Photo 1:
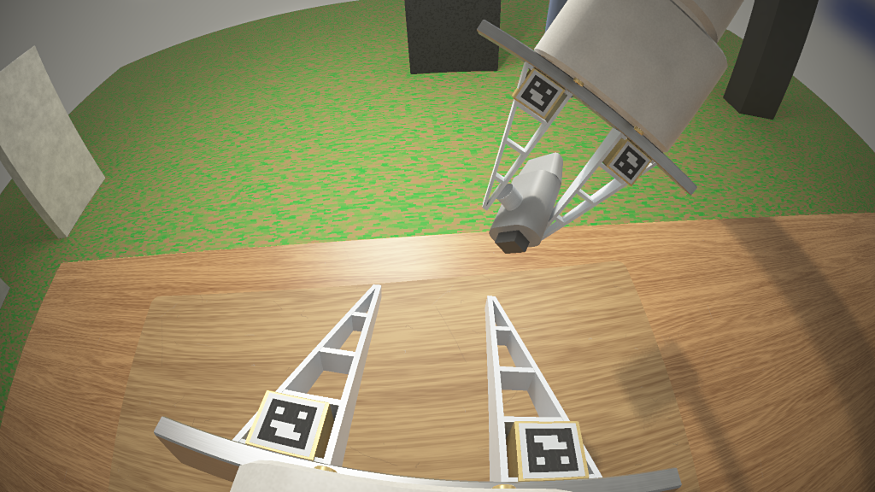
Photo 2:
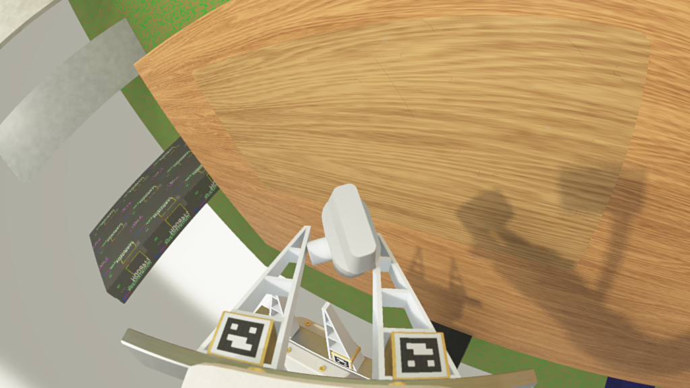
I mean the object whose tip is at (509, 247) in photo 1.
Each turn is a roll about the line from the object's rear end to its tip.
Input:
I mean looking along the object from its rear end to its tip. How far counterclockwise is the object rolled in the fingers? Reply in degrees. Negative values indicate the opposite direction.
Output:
+23
